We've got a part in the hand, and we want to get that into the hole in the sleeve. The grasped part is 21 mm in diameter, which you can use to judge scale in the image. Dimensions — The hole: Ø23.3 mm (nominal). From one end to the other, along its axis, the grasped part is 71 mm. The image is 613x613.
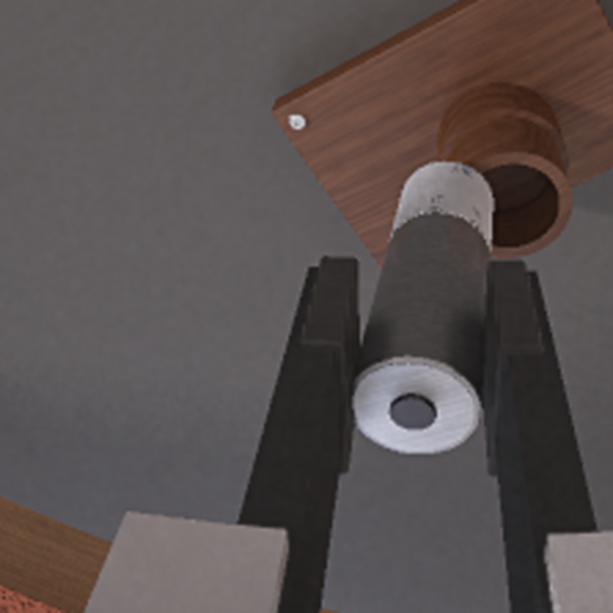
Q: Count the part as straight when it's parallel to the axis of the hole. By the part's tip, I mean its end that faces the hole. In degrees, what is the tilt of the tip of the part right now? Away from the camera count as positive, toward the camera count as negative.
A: +4.0°
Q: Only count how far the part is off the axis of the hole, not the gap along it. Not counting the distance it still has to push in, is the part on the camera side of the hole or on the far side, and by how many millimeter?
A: On the camera side, 5 mm.
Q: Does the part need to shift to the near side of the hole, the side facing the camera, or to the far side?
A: far
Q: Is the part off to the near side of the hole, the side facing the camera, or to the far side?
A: near
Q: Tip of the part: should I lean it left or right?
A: Left.
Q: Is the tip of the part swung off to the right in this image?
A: Yes.
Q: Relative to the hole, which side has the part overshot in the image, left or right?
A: Left
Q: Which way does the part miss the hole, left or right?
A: left
